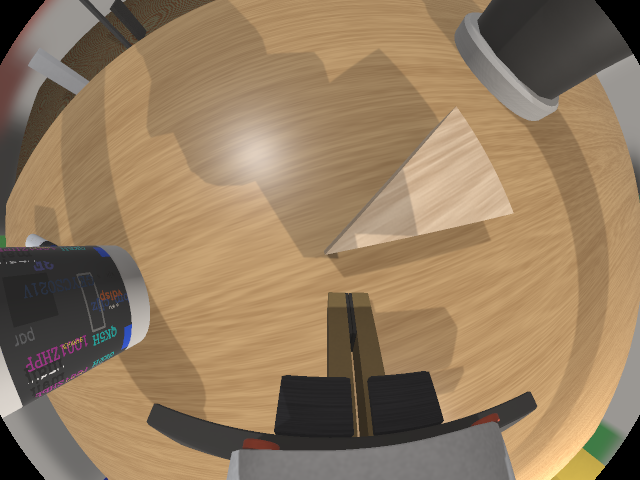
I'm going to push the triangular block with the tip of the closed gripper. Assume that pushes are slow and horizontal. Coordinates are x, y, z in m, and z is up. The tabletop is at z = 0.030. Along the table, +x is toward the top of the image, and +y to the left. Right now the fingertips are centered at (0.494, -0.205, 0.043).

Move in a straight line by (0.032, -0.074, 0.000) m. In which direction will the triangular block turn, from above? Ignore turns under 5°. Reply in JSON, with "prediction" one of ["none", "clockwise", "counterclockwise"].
{"prediction": "none"}

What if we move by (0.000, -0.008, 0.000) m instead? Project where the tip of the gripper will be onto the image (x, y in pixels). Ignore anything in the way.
(368, 302)
